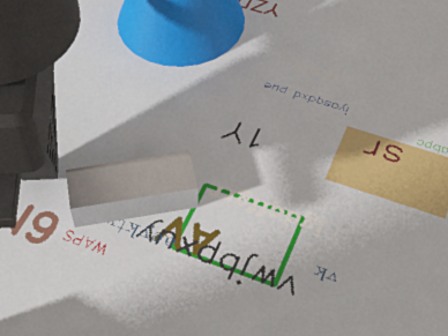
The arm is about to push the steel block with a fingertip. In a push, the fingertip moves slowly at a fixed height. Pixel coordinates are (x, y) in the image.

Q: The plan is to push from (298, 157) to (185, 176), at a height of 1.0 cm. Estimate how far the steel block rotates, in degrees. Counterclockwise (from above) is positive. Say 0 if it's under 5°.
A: 0
